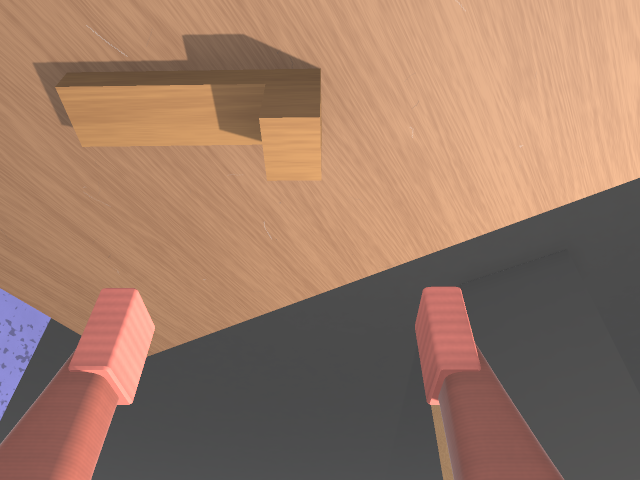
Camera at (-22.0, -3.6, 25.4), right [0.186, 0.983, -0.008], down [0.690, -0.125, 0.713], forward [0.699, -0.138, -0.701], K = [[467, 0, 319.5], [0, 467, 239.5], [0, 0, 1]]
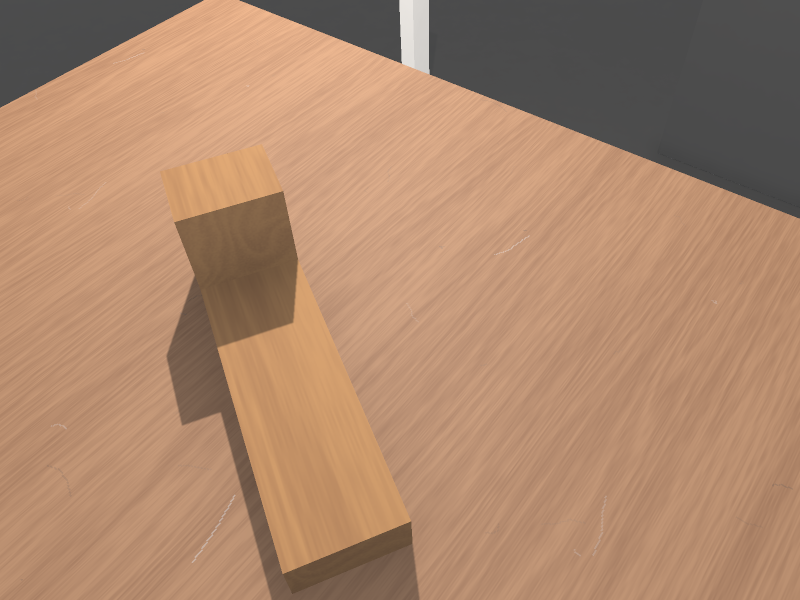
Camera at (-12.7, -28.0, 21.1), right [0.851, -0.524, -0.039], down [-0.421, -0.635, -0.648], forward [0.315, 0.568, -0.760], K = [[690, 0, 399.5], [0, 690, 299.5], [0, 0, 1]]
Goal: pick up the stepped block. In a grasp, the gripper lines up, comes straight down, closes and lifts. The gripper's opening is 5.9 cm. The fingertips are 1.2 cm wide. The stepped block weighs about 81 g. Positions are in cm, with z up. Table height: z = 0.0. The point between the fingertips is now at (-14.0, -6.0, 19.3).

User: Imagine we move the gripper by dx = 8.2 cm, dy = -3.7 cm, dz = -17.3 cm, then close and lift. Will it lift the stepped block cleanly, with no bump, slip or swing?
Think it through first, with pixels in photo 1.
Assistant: Open fingertips: (225, 162) and (321, 162)
Their height above the table: 2.0 cm
Way in: clear.
Between the pads: nothing. They close 0.5 cm to the side of it.
Answer: No.
